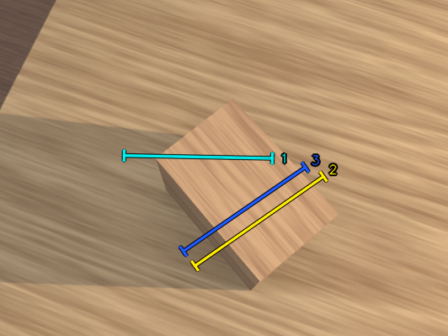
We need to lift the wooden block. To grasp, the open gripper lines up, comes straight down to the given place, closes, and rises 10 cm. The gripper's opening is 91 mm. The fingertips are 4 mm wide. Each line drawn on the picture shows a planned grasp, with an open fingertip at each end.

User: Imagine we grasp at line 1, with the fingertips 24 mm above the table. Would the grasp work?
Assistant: No.
